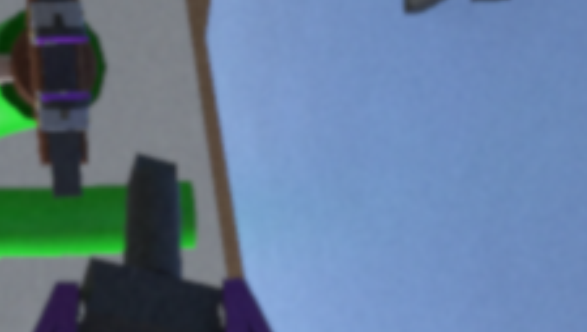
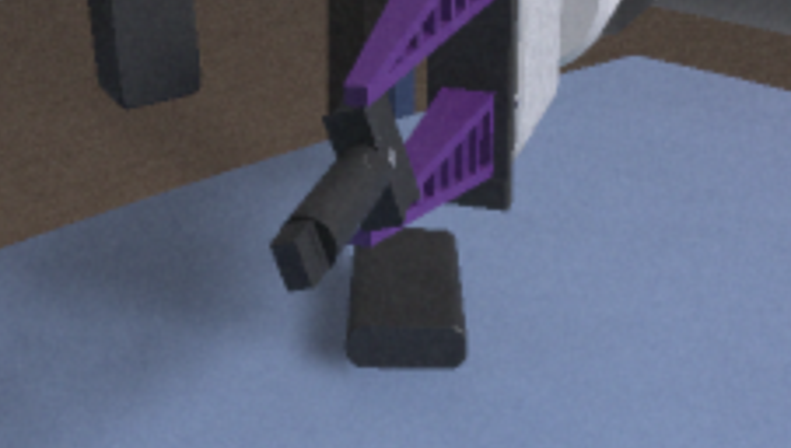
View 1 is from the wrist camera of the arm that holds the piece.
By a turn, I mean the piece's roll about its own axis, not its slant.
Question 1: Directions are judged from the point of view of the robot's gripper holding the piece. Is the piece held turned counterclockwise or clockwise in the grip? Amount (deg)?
17.6° clockwise
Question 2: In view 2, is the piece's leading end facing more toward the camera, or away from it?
toward
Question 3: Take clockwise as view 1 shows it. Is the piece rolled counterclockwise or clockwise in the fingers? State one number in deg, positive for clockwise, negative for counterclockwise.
17.6
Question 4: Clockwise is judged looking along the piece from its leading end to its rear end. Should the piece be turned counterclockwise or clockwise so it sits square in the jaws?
clockwise
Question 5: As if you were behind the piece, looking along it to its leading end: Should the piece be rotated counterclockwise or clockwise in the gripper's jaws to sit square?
counterclockwise
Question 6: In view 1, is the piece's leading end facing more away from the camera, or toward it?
away
